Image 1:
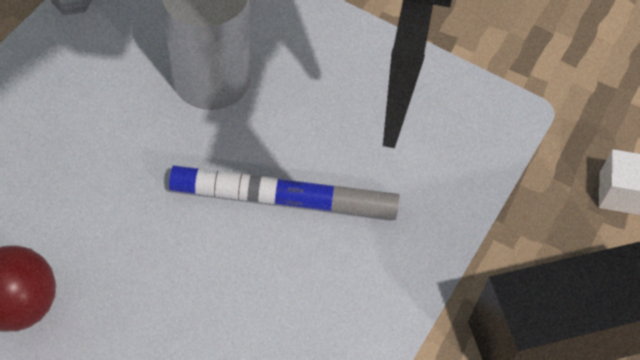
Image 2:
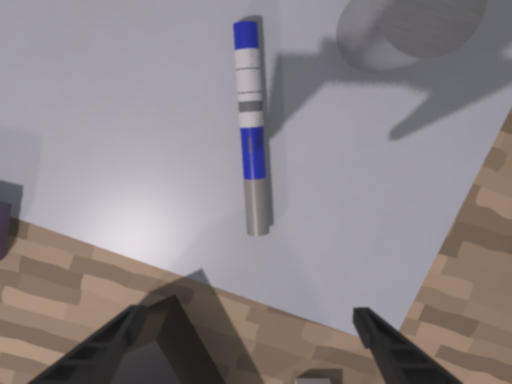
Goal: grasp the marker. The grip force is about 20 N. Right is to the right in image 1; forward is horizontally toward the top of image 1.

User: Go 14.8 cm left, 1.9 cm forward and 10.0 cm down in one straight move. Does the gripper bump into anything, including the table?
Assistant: No
